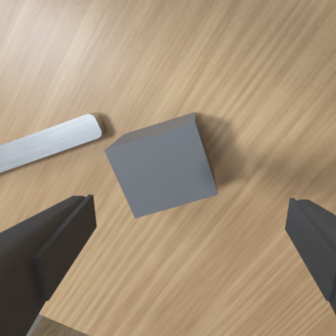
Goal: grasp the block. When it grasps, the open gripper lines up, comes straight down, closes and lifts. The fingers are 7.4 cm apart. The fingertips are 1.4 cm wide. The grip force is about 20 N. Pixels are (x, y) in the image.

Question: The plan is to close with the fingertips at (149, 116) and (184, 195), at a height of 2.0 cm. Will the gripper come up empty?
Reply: No
